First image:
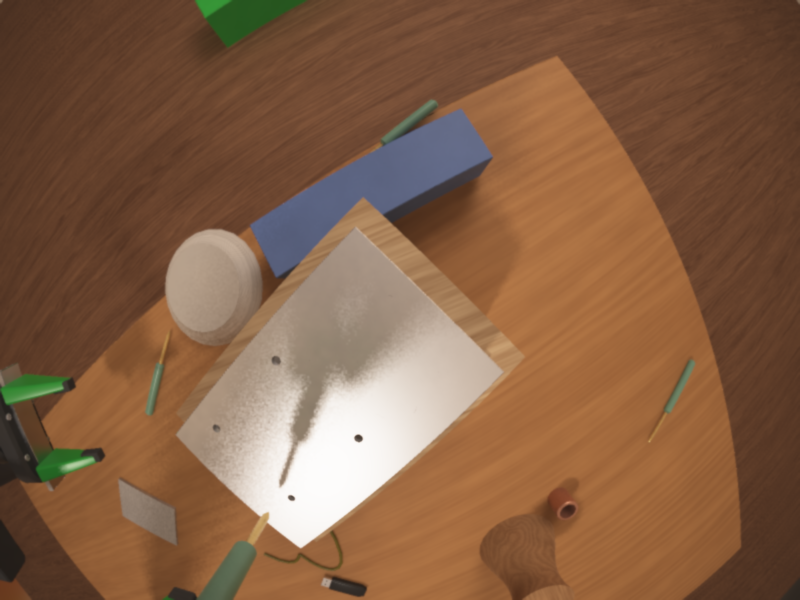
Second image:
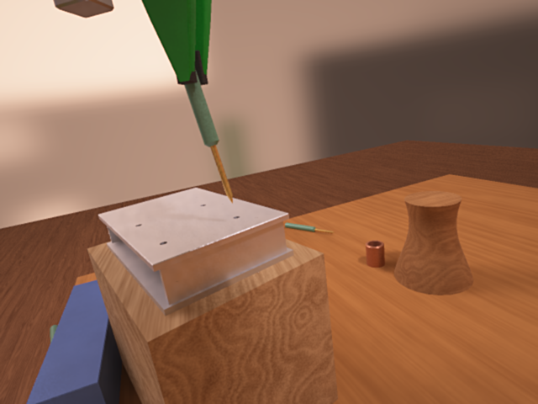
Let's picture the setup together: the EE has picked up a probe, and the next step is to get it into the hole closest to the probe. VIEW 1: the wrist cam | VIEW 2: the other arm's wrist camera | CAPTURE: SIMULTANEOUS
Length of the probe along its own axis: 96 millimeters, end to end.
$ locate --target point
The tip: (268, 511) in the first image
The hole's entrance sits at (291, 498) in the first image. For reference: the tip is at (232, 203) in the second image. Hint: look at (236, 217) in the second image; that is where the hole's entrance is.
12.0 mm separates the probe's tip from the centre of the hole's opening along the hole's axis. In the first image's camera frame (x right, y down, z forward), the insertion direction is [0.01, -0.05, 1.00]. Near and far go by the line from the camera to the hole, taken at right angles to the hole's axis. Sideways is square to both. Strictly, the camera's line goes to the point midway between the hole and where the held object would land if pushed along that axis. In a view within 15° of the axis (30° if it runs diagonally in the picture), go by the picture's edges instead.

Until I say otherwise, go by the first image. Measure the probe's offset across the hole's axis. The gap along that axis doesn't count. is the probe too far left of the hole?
yes
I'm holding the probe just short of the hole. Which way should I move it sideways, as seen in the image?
Right.
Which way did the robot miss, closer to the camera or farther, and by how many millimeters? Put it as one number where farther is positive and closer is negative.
+5 mm
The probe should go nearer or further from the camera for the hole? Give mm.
Nearer, 5 mm.
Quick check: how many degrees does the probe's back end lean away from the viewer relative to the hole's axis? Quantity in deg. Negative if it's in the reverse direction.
-12.9
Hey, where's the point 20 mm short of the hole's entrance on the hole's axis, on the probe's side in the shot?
(279, 521)
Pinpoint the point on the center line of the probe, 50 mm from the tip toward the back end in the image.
(234, 567)
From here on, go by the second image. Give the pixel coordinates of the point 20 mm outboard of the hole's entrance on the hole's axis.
(231, 187)
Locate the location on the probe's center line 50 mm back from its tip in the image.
(204, 122)
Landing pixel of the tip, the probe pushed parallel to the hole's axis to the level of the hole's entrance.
(235, 221)
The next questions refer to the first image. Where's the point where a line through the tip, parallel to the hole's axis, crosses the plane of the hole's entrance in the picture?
(276, 498)
